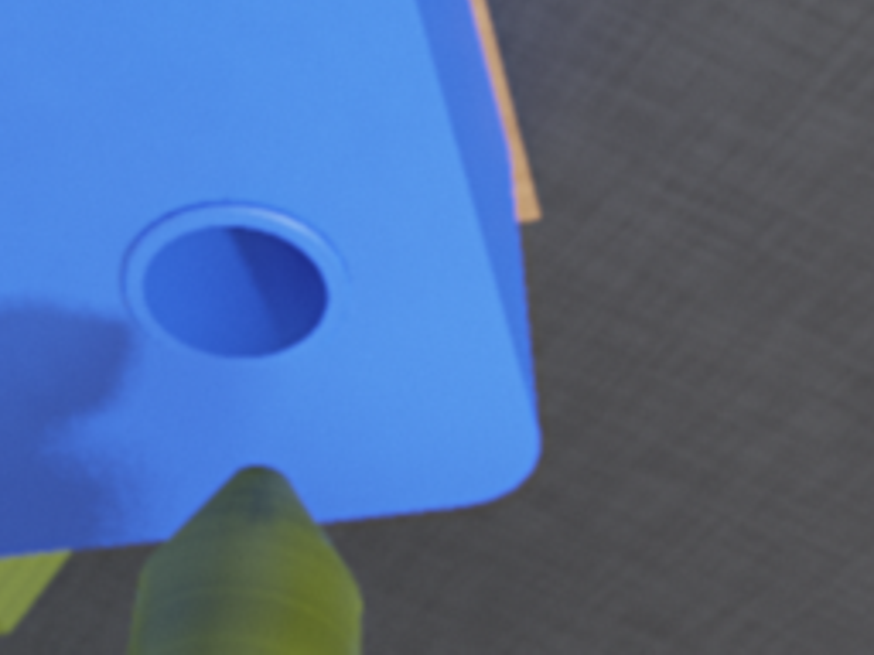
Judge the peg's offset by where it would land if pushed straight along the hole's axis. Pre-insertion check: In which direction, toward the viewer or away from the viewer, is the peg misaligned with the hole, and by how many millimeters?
Toward the viewer, 2.5 mm

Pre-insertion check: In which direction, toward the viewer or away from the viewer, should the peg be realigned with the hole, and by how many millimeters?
Away from the viewer, 2.5 mm

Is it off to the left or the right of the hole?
right

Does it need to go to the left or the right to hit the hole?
left
